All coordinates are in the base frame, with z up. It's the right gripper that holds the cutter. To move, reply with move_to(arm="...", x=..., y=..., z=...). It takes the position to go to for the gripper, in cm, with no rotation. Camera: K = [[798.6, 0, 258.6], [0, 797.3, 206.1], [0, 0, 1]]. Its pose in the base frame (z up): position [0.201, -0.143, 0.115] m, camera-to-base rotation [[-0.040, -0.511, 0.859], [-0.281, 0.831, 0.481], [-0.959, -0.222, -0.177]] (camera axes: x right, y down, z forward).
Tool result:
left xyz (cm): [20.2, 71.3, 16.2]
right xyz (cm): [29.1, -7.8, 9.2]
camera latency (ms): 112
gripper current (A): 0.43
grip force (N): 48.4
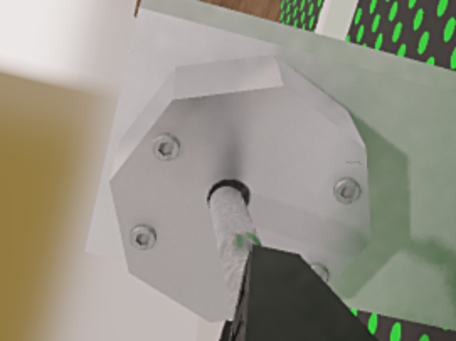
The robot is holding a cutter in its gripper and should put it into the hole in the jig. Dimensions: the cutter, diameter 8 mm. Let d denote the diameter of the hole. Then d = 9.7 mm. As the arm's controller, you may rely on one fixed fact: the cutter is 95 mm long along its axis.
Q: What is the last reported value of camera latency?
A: 112 ms
